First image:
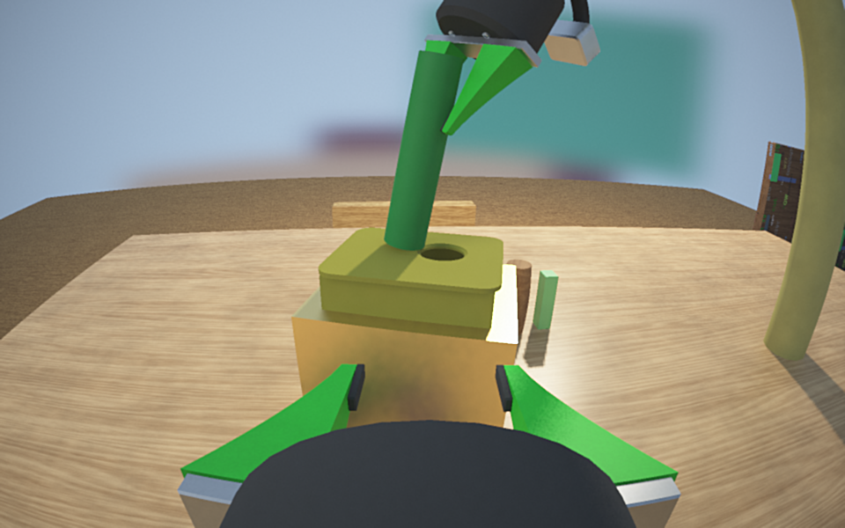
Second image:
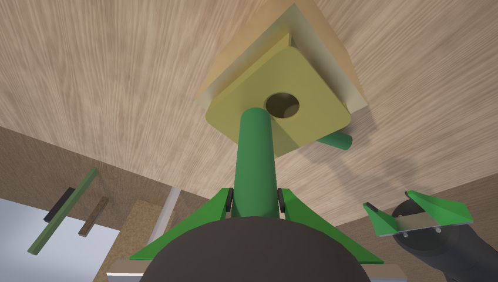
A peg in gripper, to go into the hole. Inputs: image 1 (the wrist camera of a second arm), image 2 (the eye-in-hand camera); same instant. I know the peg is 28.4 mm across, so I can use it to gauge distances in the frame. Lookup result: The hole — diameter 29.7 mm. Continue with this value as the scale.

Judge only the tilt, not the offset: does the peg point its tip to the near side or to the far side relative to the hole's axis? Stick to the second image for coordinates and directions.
far side

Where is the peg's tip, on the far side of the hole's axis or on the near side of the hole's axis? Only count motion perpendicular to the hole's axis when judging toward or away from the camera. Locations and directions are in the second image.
far side

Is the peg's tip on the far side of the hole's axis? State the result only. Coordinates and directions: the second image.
yes

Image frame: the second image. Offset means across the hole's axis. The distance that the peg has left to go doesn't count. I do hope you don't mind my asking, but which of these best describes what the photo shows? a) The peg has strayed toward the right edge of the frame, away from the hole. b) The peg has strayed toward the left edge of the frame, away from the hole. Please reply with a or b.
b

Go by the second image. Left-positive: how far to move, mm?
-22 mm
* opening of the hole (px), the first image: (442, 251)
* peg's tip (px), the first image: (404, 242)
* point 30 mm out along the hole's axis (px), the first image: (444, 207)
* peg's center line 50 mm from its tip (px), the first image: (418, 171)
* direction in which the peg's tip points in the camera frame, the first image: [-0.19, 0.90, 0.39]
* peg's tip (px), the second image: (255, 120)
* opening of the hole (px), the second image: (282, 107)
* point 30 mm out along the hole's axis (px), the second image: (280, 132)
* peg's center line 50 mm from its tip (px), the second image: (255, 159)
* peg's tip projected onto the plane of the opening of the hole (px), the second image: (256, 118)
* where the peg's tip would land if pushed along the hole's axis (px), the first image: (404, 245)

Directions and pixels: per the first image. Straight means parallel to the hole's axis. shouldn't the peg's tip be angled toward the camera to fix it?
yes

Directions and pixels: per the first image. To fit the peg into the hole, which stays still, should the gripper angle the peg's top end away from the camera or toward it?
Angle the top end 2 degrees away from the camera.
